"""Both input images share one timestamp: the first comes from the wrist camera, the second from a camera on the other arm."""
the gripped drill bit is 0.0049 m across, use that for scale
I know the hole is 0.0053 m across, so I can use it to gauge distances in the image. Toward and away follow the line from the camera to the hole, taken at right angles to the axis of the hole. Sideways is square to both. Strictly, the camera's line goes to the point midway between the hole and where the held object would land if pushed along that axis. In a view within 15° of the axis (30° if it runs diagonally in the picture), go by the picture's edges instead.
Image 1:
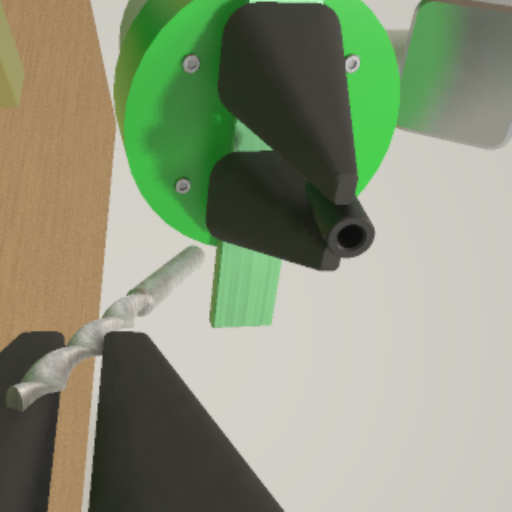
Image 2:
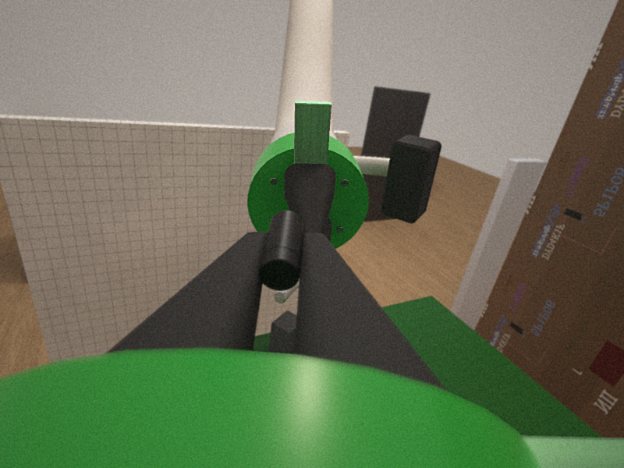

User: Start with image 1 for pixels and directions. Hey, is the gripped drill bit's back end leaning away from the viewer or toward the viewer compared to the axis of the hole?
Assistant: Toward
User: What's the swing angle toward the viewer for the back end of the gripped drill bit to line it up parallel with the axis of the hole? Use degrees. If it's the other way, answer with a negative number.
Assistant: -21
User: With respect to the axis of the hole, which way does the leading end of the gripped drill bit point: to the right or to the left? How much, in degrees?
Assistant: Right, 13 deg
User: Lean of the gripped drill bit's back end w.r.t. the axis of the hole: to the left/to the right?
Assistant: Left
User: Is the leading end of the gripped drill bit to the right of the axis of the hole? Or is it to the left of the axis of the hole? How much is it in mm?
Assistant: Left, 30.9 mm
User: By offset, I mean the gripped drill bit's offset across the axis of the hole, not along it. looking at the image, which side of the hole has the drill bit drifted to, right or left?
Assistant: left
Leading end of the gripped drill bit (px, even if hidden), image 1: (194, 256)
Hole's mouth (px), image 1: (351, 238)
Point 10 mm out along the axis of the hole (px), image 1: (363, 262)
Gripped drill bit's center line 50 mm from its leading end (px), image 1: (96, 337)
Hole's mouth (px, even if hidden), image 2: (287, 224)
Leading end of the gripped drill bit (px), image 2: (279, 297)
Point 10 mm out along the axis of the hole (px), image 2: (289, 208)
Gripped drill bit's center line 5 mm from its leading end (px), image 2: (284, 292)
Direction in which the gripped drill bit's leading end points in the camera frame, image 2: [-0.25, 0.18, -0.95]
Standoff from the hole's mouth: 3.1 mm
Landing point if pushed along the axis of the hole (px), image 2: (278, 303)
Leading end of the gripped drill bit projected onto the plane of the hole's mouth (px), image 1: (193, 249)
